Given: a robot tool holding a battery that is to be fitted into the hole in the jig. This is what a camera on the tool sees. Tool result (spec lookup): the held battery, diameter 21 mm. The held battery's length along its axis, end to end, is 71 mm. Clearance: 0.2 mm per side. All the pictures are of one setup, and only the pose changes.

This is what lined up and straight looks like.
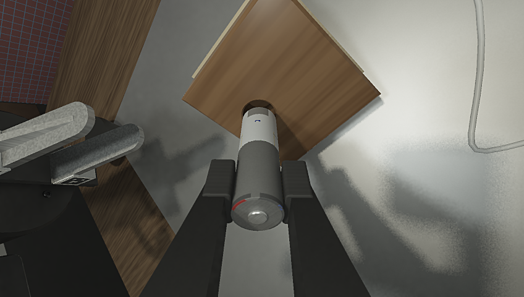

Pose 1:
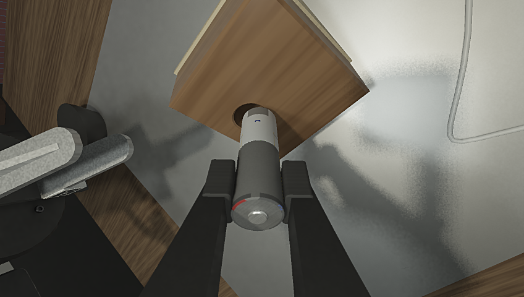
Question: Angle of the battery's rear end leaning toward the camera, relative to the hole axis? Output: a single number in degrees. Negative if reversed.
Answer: 10
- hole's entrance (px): (250, 118)
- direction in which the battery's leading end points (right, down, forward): [0.00, -0.61, 0.79]

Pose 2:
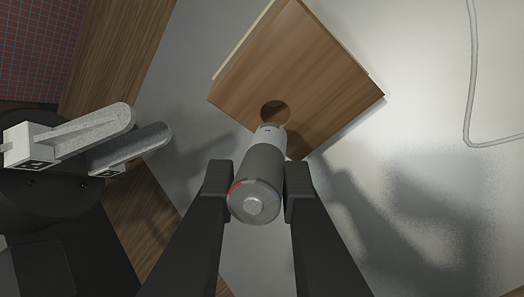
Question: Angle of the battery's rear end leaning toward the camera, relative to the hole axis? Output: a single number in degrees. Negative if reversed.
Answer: 14
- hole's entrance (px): (275, 114)
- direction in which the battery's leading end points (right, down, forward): [0.13, -0.40, 0.91]
